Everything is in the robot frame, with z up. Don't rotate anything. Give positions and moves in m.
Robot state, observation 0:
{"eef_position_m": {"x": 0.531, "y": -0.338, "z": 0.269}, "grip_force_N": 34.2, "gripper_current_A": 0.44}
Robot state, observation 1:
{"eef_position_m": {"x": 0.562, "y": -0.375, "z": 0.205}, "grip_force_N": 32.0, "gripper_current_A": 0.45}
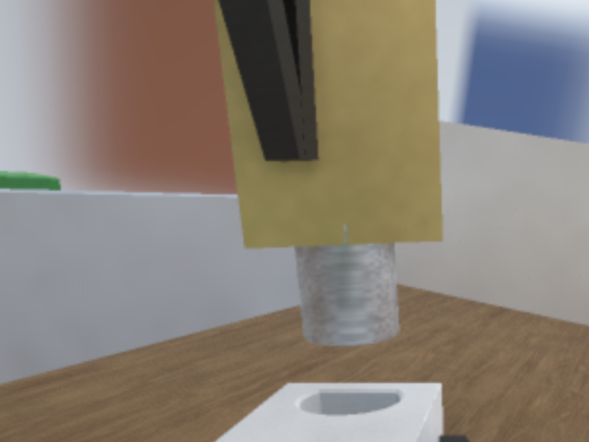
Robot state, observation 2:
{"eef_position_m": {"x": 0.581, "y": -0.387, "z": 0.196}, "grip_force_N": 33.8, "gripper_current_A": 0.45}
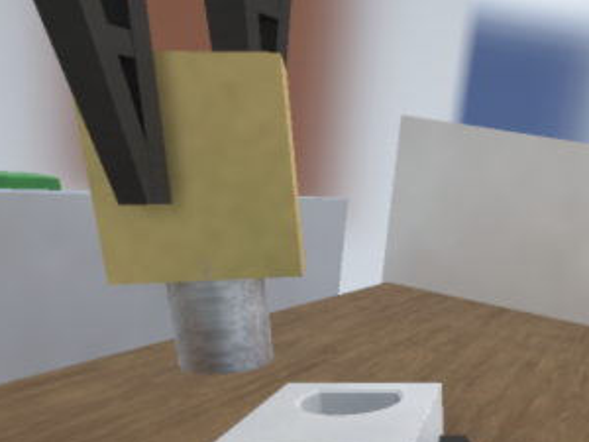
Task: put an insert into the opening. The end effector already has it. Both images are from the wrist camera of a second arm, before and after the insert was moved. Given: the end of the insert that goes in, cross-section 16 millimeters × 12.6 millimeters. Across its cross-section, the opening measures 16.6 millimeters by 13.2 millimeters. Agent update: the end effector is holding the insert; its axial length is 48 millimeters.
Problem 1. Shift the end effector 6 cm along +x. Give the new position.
{"x": 0.641, "y": -0.387, "z": 0.196}
